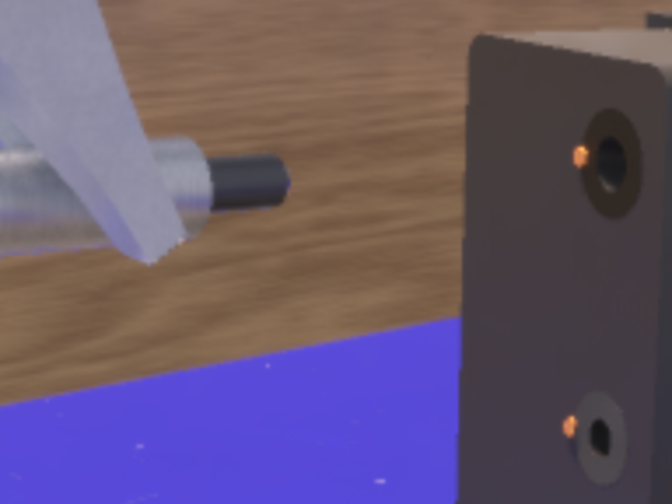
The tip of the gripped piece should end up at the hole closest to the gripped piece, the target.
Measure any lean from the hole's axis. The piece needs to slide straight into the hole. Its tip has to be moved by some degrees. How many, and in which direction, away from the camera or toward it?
6.6 degrees, toward the camera.
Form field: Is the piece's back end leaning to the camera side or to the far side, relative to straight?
The back end leans 6.6° to the camera side.
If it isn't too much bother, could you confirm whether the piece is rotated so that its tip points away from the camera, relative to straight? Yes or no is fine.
Yes
